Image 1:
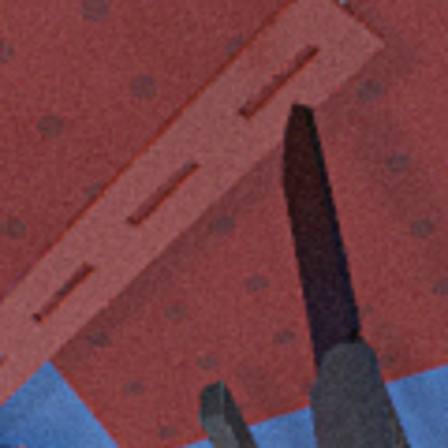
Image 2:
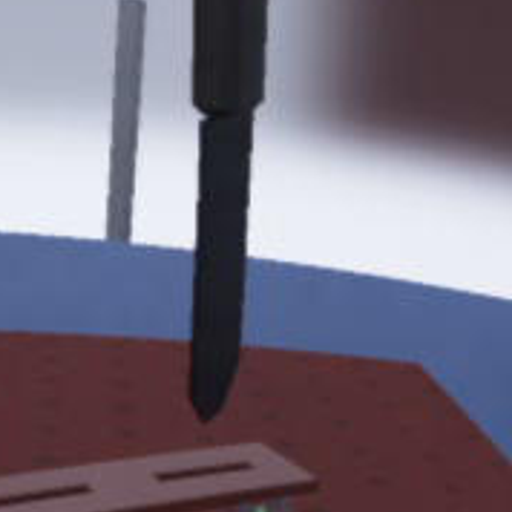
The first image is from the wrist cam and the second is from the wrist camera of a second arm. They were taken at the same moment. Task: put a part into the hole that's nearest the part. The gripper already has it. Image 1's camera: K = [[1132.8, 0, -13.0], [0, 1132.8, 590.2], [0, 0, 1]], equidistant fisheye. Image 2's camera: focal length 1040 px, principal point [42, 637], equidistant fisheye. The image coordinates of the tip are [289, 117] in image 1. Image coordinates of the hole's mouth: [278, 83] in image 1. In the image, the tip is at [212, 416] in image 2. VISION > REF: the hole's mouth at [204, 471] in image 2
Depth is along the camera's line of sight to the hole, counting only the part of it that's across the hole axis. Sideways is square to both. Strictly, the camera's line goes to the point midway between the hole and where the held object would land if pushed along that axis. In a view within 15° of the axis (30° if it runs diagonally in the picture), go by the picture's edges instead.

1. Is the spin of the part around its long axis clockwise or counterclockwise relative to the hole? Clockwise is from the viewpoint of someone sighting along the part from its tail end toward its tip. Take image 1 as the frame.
Counterclockwise
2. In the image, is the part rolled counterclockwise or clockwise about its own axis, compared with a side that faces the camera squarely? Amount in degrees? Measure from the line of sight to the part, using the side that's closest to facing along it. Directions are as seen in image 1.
Clockwise, 21°
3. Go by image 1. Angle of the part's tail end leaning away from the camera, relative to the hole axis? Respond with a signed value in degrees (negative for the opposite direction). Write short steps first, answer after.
If it were straight, the part would be seen about 37° from end-on
It's seen about 43° from end-on
Its tail end leans 43 - 37 = 6° away from the camera, so its tip points toward the camera
So: 6
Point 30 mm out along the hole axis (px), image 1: [305, 174]
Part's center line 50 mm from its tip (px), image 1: [331, 319]
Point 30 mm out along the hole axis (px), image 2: [220, 326]
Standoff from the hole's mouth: 11.7 mm
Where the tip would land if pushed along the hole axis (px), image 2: [205, 471]
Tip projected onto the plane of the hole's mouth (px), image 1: [279, 83]
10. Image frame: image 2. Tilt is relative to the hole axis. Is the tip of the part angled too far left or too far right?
Too far right
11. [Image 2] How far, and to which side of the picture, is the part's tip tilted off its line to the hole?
2° to the right
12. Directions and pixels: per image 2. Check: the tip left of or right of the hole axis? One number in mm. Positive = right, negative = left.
0.2
